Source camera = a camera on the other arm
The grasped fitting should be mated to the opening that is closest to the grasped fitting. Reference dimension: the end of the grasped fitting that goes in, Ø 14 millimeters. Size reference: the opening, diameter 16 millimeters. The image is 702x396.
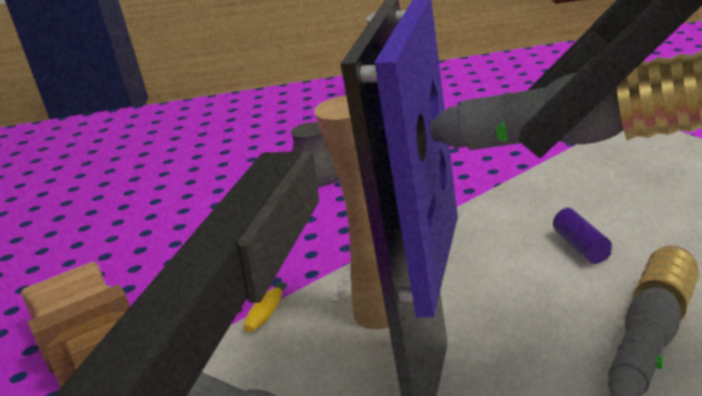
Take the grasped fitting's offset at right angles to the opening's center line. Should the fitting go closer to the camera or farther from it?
Closer
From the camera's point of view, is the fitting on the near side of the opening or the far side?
The far side.
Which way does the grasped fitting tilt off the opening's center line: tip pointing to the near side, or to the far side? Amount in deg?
far side, 6°
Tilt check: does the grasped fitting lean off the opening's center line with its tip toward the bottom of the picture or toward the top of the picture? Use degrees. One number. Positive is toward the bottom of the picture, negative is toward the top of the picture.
+6
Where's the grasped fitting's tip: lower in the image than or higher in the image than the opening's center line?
higher
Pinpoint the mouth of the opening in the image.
[421, 137]
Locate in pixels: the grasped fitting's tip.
[433, 130]
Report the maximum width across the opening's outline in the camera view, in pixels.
49 px
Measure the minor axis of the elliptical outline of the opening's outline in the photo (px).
10 px
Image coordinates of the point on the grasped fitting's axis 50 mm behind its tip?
[581, 108]
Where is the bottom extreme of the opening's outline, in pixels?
[422, 162]
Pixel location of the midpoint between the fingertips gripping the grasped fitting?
[532, 123]
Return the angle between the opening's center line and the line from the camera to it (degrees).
78°
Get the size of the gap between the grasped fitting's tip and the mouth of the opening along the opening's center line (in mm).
3.2 mm
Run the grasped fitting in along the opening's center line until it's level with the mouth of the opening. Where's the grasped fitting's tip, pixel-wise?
[423, 130]
